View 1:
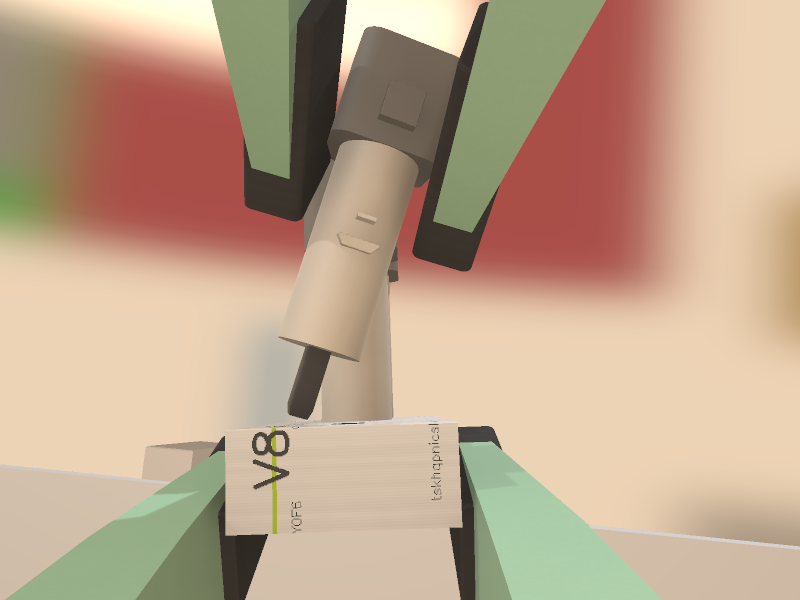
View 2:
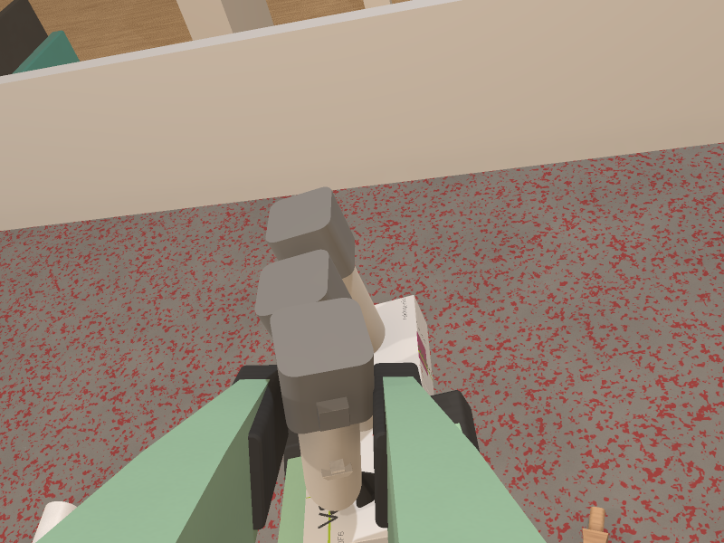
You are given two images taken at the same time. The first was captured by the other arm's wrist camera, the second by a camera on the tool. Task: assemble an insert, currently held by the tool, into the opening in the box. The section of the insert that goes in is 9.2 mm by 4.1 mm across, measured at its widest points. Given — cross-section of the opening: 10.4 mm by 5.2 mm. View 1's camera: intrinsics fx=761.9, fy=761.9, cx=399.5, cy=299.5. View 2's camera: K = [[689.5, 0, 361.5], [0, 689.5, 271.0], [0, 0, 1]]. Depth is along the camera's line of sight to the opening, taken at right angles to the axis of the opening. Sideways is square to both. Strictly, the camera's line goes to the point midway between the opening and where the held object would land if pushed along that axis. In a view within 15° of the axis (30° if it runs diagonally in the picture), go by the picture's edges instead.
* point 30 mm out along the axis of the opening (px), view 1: (343, 255)
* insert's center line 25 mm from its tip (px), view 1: (341, 278)
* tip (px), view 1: (297, 416)
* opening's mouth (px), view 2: (366, 488)

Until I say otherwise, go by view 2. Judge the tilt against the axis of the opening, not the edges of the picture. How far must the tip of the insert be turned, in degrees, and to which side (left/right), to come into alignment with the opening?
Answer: 16 degrees, right

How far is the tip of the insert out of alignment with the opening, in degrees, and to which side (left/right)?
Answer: 16 degrees, left
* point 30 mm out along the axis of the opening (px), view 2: (325, 428)

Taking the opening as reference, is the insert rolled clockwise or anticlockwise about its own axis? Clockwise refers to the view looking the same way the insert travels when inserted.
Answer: anticlockwise
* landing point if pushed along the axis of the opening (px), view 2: (337, 503)
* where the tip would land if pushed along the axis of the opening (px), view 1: (297, 425)
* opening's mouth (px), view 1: (348, 423)
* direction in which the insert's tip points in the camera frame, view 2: [0.02, 0.74, 0.67]

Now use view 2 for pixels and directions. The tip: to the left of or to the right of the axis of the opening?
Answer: left

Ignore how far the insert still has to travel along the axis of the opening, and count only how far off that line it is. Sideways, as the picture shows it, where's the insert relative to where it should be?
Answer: Too far left
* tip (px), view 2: (335, 501)

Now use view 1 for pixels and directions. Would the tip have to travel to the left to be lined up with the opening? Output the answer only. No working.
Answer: no

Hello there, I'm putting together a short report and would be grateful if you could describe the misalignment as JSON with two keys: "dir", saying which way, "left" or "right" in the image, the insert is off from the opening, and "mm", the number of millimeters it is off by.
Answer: {"dir": "left", "mm": 8.7}

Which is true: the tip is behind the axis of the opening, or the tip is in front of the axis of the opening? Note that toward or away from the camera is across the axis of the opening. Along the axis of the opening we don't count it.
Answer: in front

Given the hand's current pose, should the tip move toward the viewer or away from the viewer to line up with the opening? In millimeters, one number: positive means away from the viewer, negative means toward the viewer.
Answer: 2.2
